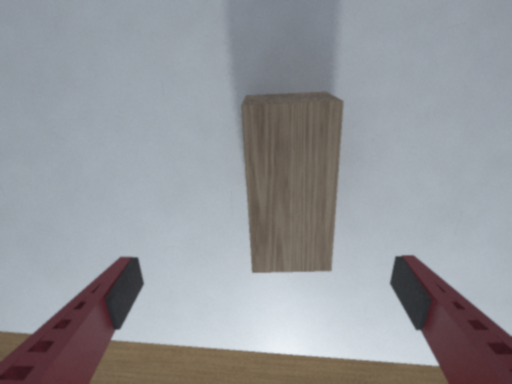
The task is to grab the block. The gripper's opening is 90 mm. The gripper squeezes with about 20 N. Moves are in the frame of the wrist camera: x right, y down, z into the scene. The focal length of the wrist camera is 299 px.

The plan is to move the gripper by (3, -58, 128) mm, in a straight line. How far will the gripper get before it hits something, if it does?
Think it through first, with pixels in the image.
Path of the gripper's tip: (265, 269) to (264, 154)
Height above the table: 164 mm to 23 mm
After 108 mm, a finger hits the block at (333, 160).
Answer: About 108 mm
